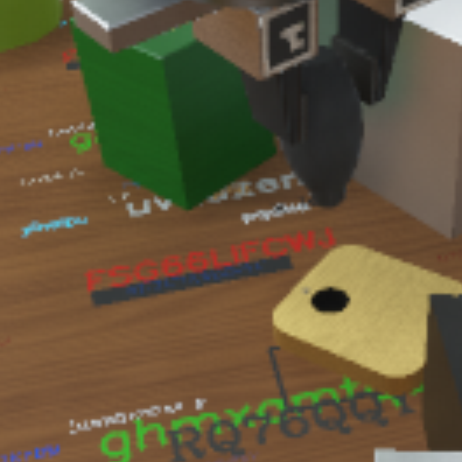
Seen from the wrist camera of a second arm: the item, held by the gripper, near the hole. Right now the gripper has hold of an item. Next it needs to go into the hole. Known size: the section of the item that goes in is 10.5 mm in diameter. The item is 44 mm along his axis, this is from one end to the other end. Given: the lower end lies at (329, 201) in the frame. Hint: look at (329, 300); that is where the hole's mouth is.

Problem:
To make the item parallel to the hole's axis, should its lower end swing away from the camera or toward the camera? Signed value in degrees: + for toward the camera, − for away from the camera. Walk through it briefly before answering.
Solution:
If it were straight, the item would be seen about 54° from end-on
It's seen about 58° from end-on
Its upper end leans 58 - 54 = 4° away from the camera, so its lower end points toward the camera
Final answer: -4
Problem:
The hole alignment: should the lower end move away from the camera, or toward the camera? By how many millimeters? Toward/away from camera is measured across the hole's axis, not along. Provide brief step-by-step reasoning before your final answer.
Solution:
Lower end at (329, 201), hole at (329, 300)
Gap along the axis ≈ 34.7 mm
Pushed straight in, it lands at (333, 293)
Its miss has a component of 7.5 px away from the camera
Scale that way ≈ 2.17 px/mm
Offset = 7.5 / 2.17 = 3.5 mm
Final answer: 3.5 mm toward
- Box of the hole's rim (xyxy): [310, 287, 349, 313]
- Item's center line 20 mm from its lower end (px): (321, 138)
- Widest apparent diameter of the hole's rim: 39 px
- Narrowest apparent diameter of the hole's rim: 26 px
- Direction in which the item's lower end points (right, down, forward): [0.12, 0.76, 0.64]
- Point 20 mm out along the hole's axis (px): (327, 249)
